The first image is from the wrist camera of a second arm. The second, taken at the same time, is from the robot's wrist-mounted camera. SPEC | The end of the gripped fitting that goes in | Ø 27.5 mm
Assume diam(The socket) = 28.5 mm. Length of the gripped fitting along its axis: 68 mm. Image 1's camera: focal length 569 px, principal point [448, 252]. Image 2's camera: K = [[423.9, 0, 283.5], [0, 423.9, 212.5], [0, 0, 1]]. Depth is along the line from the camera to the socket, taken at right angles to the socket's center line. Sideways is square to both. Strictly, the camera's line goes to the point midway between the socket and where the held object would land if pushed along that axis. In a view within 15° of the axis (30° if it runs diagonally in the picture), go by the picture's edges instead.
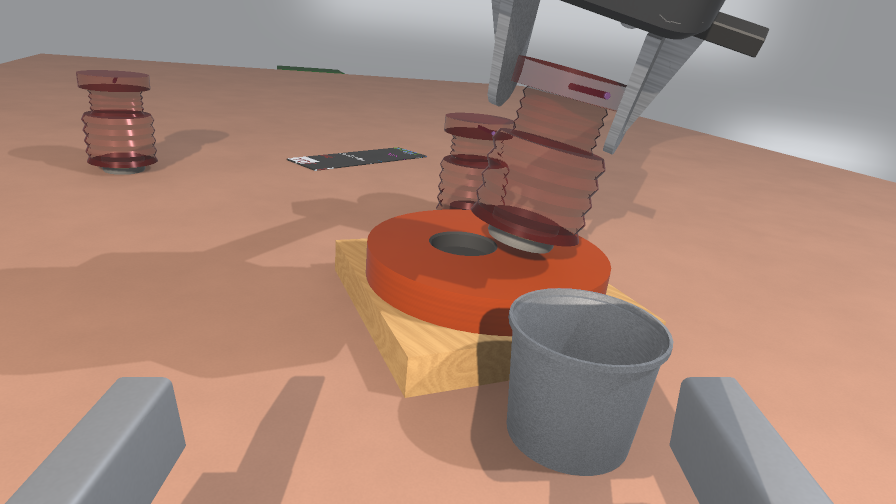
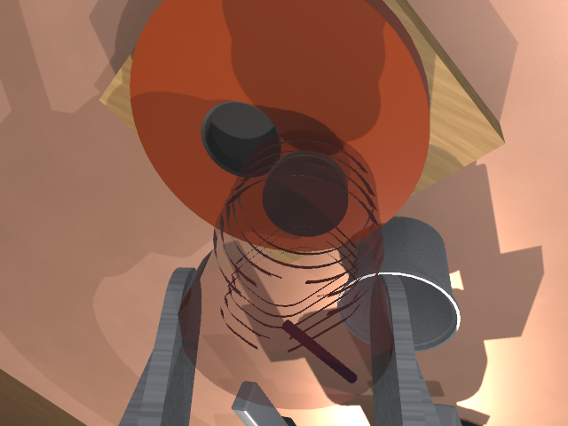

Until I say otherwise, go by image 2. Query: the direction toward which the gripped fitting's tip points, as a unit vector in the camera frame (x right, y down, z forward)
[0.12, -0.52, 0.84]
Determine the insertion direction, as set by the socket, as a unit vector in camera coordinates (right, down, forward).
[0.26, -0.60, 0.76]
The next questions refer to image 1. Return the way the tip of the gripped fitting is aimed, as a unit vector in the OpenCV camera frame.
[-0.27, 0.91, 0.31]
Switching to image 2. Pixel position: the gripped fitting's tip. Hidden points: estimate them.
[307, 186]
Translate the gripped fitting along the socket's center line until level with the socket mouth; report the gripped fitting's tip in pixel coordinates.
[313, 171]
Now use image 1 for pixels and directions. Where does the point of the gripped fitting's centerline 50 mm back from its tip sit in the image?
[559, 119]
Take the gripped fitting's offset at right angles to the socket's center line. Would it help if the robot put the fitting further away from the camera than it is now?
Yes
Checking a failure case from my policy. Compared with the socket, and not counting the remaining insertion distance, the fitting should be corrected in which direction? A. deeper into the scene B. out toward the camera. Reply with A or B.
A
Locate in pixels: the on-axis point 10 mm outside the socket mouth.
[465, 221]
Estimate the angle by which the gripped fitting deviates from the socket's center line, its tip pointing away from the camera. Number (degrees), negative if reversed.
-4
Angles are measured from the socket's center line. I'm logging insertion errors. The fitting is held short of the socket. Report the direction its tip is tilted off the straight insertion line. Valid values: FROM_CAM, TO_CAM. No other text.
TO_CAM
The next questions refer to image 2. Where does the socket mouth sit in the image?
[240, 141]
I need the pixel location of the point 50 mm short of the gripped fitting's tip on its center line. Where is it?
[291, 284]
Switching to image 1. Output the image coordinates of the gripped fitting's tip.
[519, 240]
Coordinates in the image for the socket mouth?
[463, 243]
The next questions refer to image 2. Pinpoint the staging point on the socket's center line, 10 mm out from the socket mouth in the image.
[230, 155]
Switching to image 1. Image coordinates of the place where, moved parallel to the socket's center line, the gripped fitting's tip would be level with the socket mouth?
[516, 262]
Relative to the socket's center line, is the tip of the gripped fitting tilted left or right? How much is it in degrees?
left, 10°
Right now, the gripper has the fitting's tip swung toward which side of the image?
Left
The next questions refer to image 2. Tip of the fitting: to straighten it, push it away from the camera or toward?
Toward
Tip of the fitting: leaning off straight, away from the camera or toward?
Away
